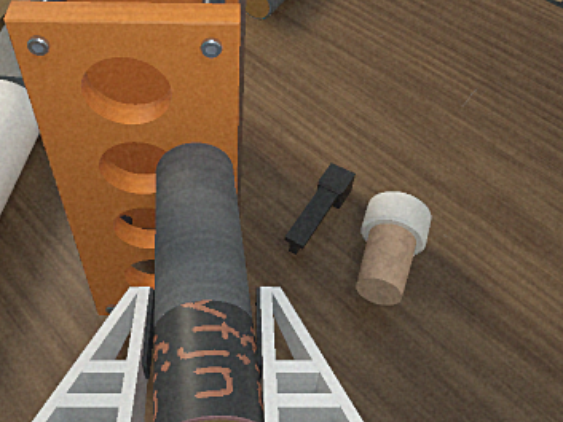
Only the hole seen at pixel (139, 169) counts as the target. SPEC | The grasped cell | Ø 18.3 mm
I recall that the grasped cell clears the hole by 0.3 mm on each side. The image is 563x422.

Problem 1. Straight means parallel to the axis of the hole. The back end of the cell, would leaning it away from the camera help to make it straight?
Yes
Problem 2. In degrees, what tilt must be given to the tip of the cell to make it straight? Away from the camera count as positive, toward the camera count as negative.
-8°
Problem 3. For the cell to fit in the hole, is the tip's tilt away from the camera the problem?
Yes
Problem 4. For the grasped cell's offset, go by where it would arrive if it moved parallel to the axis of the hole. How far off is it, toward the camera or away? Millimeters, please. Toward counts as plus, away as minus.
+3 mm
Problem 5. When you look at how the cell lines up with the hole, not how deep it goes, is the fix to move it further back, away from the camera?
Yes
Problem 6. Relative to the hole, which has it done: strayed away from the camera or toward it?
toward
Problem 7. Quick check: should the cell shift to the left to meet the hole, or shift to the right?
It should shift to the left.
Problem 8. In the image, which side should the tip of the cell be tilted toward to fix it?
Right
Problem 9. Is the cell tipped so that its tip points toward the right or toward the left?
Its tip points toward the left.
